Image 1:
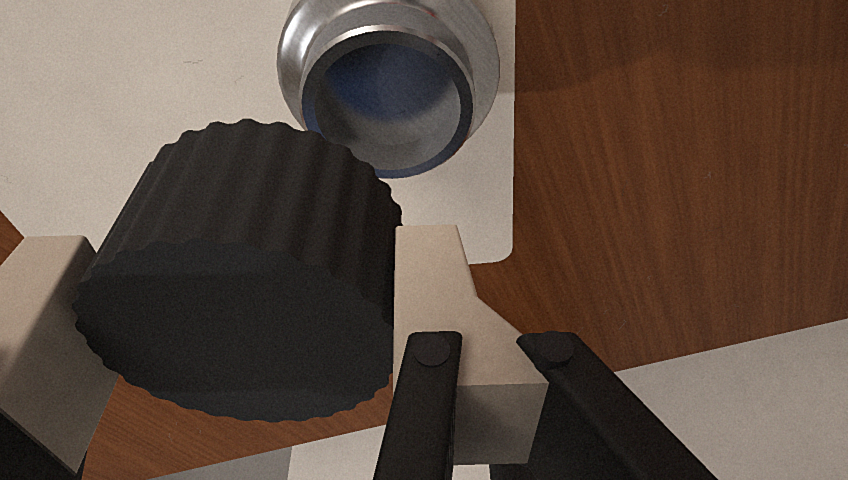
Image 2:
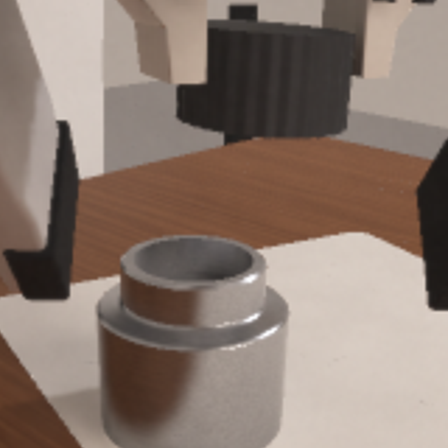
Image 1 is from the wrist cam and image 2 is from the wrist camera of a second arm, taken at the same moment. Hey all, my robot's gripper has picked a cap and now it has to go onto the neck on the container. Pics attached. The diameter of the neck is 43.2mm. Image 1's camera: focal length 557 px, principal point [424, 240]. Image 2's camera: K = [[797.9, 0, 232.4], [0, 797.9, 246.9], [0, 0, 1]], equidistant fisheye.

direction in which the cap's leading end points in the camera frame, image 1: [0.01, -0.71, 0.70]
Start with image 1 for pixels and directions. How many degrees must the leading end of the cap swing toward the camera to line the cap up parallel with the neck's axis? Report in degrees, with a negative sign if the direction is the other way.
0.0
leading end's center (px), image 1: [276, 229]
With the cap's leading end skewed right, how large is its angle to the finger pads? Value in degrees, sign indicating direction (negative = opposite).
+1.9
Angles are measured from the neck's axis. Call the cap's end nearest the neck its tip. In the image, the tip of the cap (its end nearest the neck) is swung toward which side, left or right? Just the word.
right
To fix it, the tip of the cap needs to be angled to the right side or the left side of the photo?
It needs to be angled to the left side.
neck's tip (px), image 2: [193, 258]
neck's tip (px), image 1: [387, 112]
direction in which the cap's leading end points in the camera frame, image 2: [-0.06, 0.94, 0.34]
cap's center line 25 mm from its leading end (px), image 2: [267, 34]
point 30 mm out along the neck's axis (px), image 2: [195, 159]
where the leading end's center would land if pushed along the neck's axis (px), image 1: [303, 113]
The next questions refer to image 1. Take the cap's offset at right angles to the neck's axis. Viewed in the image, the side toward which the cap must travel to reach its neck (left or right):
Right
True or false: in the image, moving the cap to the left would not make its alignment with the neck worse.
False
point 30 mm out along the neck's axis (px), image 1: [384, 193]
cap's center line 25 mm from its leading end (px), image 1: [246, 337]
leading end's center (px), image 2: [261, 120]
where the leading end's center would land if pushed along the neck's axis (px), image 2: [255, 250]
